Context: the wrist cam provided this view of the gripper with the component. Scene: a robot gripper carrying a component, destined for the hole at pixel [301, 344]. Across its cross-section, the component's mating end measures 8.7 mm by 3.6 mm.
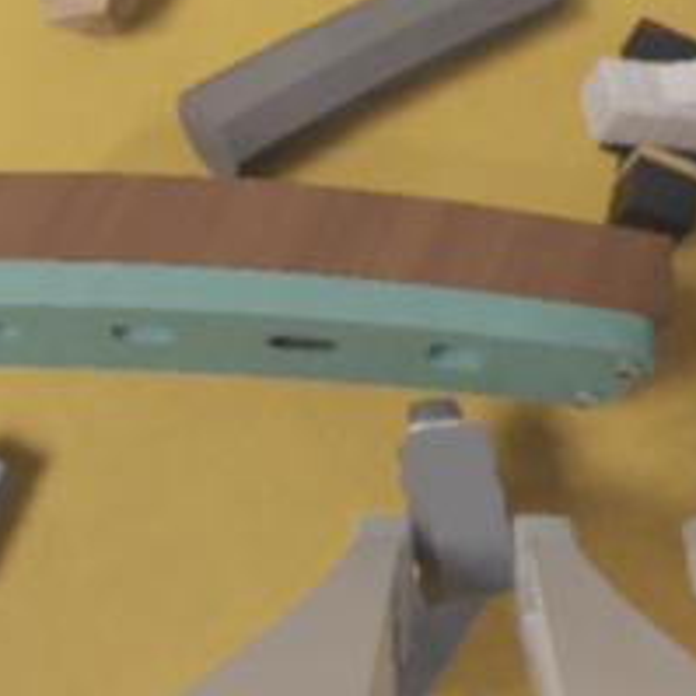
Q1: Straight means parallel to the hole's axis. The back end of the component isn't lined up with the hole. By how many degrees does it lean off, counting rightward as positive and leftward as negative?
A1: +12°

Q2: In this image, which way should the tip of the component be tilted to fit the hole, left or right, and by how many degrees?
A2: Right, 12 degrees

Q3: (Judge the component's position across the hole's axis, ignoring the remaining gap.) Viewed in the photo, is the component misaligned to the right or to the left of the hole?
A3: Right

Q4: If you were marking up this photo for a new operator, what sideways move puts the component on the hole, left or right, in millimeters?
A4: Left, 20.0 mm

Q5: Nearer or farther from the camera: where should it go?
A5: nearer

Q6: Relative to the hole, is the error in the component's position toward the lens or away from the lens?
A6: Away from the lens
